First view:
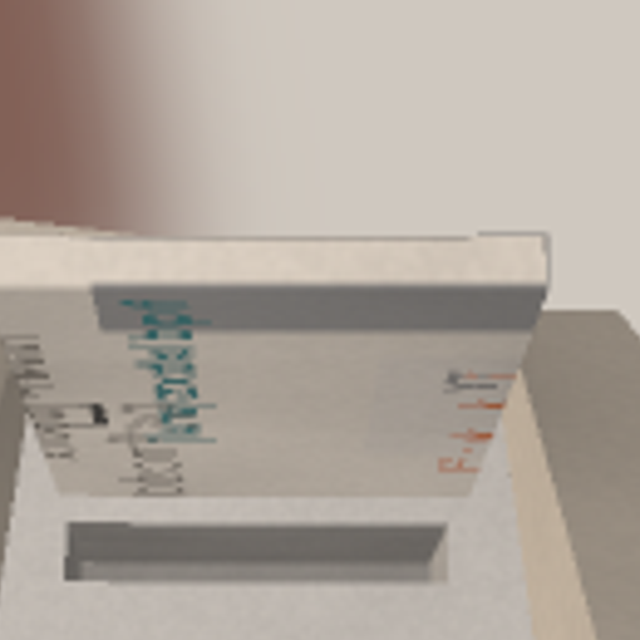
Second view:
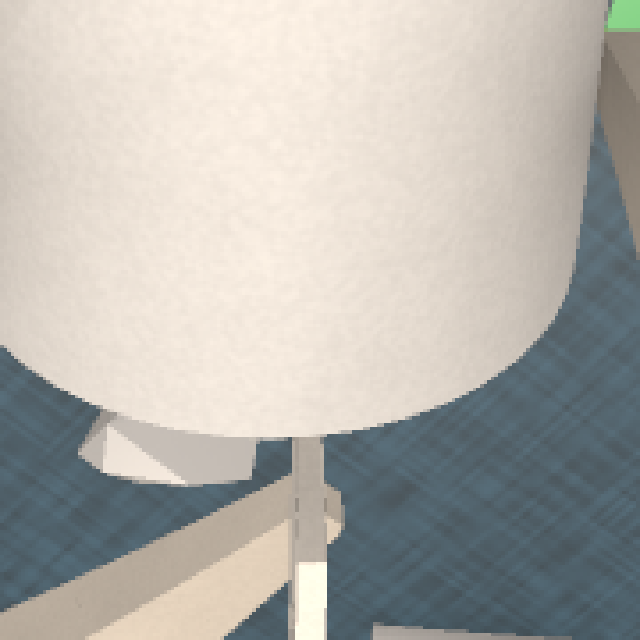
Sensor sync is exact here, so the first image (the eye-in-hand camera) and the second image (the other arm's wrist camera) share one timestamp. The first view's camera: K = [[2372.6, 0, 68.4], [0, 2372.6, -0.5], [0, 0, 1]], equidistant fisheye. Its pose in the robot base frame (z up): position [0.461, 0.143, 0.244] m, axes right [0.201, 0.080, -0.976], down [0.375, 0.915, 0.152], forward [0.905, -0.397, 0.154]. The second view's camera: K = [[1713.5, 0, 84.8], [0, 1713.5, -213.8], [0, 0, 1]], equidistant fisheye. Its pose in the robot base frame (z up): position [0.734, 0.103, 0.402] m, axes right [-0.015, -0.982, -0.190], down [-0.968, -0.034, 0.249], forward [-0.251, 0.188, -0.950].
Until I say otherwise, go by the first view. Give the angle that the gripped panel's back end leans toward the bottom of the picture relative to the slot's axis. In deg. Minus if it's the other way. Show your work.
Tip at [264, 478]
50 mm back along its center line: [265, 263]
If it were straight, that would be at [273, 285]
The difference has a component of 21.5 px toward the top of the picture
At about 18.56 px/mm, that's 21.5 / 18.56 = 1.2 mm
Its back end leans asin(1.2 / 50) = 1° that way, so its tip points toward the bottom of the picture
So: -1

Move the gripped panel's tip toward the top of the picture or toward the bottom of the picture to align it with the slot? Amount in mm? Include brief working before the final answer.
Tip at [264, 478], slot at [257, 553]
Gap along the axis ≈ 25.7 mm
Pushed straight in, it lands at [261, 540]
Its miss has a component of 13.3 px toward the top of the picture
Scale that way ≈ 11.92 px/mm
Offset = 13.3 / 11.92 = 1.1 mm
So: Down, 1.1 mm

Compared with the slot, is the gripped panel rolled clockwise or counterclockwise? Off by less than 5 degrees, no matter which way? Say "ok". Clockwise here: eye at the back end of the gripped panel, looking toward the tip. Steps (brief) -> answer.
Across its tip, its midline runs from [59, 476] to [468, 478]
Matched to the slot, that would run from [59, 476] to [468, 478]
So it's rolled about 0°
So: ok
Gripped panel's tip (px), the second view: [309, 457]
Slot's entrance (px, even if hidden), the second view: [306, 261]
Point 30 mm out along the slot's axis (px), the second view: [296, 489]
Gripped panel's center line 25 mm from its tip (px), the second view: [305, 616]
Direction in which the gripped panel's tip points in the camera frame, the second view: [-0.06, -0.93, -0.37]
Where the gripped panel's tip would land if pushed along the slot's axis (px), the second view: [318, 259]

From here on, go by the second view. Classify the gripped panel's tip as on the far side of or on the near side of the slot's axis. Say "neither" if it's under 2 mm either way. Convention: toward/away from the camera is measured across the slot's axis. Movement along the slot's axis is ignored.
neither

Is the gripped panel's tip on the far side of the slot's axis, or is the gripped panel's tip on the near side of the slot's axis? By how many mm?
Far side, 0.4 mm
